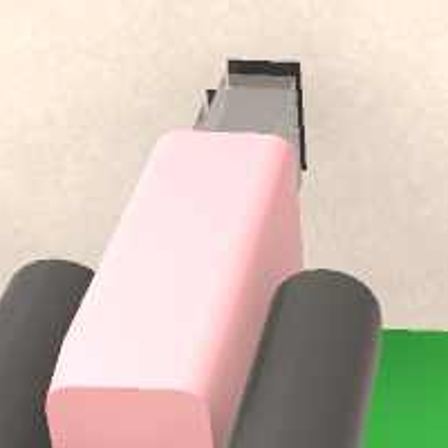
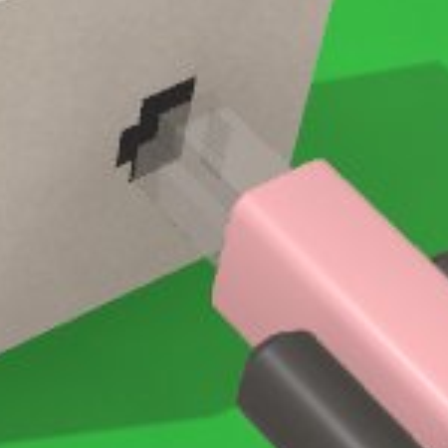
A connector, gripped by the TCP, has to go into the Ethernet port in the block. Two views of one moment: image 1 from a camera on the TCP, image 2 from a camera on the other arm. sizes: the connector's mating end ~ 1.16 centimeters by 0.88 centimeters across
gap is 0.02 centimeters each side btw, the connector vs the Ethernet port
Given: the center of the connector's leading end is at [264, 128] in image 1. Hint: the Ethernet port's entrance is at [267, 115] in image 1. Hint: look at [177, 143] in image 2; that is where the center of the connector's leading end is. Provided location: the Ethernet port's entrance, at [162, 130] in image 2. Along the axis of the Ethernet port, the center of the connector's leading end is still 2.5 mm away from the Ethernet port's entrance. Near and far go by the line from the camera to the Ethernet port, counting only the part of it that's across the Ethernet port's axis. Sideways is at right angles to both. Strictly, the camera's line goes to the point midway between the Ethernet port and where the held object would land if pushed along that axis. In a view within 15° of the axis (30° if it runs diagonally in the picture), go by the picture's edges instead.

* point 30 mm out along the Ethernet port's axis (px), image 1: [200, 297]
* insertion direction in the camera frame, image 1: [0.00, -0.52, 0.85]
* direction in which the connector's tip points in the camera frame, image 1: [0.00, -0.52, 0.85]
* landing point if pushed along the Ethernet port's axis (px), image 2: [163, 129]
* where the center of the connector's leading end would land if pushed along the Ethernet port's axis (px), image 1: [268, 115]

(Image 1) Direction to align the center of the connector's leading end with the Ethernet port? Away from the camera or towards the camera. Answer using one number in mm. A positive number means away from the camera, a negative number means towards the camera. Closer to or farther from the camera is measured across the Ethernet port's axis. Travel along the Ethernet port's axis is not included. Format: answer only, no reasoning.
0.1
